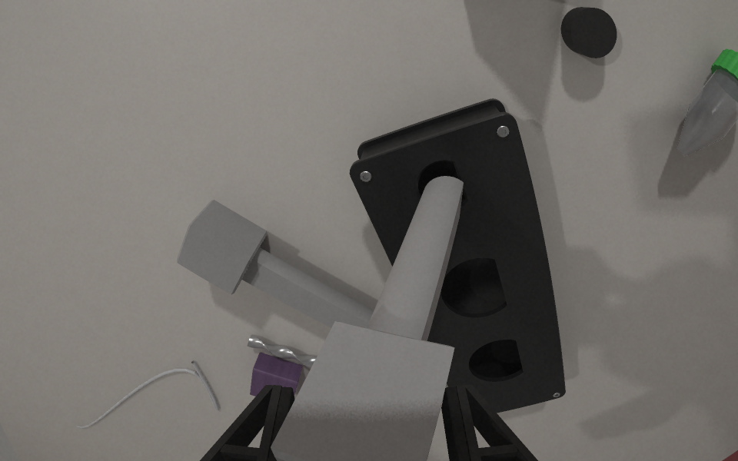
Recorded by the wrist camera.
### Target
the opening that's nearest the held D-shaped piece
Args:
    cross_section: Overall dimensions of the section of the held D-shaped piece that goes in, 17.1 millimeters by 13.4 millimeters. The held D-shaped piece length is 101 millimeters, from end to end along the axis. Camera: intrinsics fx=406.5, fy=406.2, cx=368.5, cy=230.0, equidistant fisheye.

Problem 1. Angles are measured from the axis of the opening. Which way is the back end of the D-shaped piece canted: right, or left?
It's canted left.
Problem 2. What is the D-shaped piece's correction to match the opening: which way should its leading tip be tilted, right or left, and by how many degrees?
Left, 13 degrees
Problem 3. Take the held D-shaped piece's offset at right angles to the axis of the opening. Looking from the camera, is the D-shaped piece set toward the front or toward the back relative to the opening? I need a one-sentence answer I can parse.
It is set toward the back.
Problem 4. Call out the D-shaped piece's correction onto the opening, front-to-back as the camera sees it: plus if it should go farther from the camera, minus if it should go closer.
-3 mm
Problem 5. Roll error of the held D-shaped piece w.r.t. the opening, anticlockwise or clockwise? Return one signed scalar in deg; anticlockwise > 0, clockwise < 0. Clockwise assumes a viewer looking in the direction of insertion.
-23
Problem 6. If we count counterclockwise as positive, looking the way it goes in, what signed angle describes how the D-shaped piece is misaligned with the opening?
-23°
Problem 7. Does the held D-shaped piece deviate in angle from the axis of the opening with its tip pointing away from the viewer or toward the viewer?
Toward
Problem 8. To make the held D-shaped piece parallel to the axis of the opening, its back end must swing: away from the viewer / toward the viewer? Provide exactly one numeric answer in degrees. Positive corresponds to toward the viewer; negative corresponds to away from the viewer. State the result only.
3
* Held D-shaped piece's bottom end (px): (447, 198)
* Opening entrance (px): (444, 187)
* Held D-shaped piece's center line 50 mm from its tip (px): (415, 301)
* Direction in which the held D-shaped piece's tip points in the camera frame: [0.31, -0.57, 0.76]
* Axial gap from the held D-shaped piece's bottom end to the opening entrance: 3 mm
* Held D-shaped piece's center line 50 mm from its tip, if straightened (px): (459, 291)
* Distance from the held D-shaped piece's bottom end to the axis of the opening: 3 mm
